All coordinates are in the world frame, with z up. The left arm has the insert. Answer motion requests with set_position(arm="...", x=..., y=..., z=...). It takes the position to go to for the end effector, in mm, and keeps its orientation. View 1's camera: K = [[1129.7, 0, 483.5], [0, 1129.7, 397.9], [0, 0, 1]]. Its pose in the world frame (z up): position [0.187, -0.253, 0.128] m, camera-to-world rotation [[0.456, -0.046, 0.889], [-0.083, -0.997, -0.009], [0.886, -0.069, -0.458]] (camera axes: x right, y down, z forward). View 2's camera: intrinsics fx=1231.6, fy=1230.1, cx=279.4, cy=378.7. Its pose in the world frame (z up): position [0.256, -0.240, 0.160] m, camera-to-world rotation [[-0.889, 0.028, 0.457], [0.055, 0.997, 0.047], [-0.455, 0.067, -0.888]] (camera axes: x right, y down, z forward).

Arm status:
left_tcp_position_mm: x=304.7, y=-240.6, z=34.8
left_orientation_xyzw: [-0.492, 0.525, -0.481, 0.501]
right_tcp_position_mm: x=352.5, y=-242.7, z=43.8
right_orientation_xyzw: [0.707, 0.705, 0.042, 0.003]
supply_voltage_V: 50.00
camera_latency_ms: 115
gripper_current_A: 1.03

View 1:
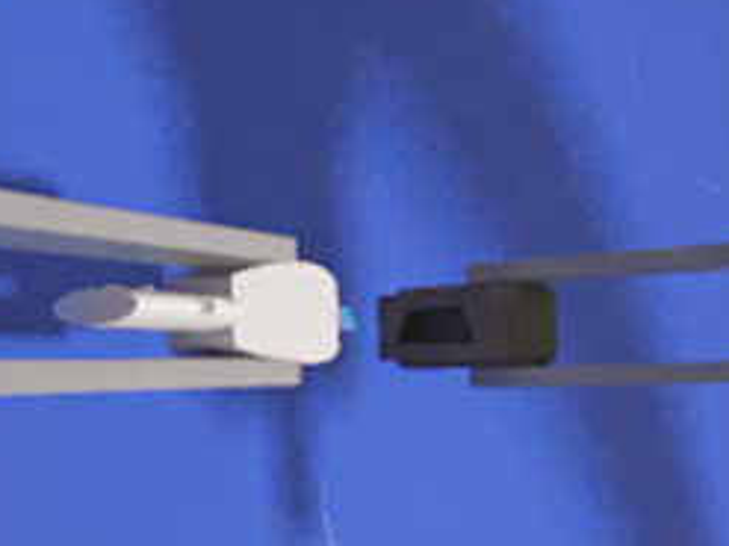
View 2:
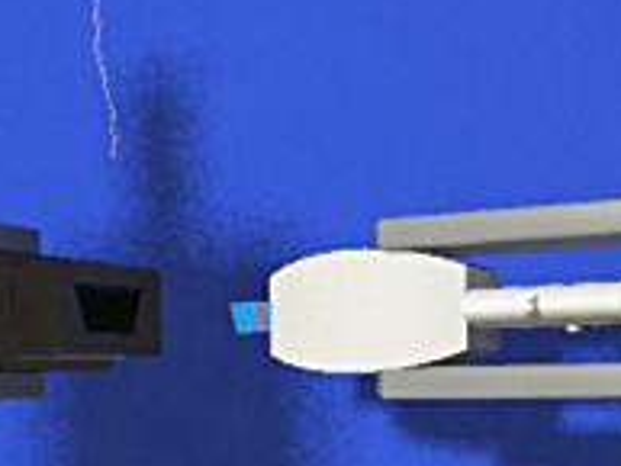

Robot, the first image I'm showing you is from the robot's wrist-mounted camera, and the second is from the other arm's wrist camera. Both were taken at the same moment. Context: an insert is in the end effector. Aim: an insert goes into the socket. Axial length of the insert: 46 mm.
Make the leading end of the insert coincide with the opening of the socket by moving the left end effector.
set_position(arm="left", x=317.0, y=-242.5, z=45.8)
